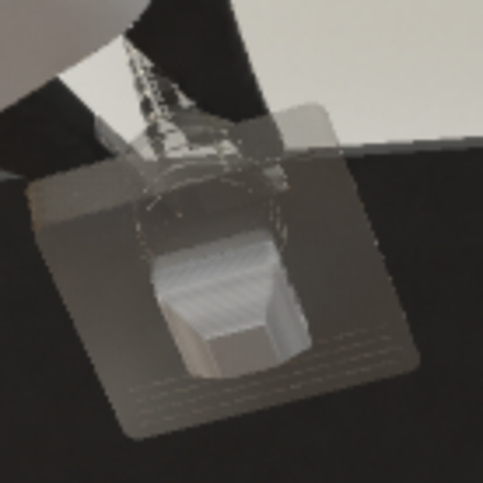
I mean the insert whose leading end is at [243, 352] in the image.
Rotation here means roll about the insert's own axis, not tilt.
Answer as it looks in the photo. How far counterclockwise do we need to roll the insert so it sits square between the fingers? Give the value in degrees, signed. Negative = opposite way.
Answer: 19
